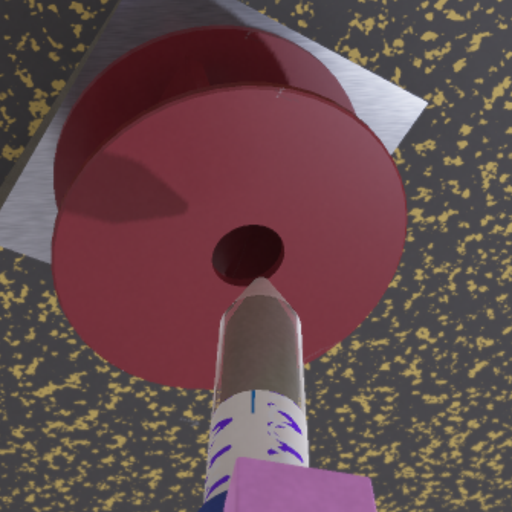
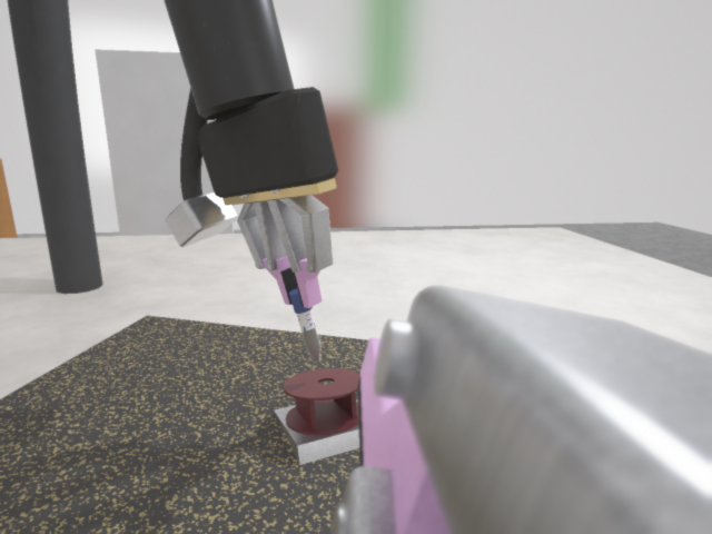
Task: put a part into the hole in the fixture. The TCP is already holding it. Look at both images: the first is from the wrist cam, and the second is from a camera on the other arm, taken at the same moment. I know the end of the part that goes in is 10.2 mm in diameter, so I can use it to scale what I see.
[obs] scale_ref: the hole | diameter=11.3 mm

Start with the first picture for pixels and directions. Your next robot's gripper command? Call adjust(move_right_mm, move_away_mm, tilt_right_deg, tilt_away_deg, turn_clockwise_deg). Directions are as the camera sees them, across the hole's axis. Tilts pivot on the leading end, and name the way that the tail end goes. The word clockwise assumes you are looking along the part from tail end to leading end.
adjust(-0.4, 5.4, 11, 6, 0)
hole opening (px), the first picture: (248, 256)
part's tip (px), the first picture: (261, 285)
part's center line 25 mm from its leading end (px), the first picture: (258, 425)
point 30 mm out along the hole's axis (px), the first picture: (297, 405)
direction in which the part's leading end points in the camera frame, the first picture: [0.00, -0.35, 0.94]
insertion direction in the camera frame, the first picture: [-0.22, -0.39, 0.89]
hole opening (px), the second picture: (326, 381)
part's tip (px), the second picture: (317, 361)
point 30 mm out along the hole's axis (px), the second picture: (323, 338)
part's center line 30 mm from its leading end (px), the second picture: (306, 321)
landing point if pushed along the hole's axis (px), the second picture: (319, 380)
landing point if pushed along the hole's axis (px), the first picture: (241, 227)
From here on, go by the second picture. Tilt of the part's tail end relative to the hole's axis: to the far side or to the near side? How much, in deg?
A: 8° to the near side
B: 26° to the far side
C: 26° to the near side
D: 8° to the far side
A
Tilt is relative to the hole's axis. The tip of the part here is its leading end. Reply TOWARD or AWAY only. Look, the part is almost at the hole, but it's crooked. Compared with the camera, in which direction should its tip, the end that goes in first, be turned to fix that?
TOWARD
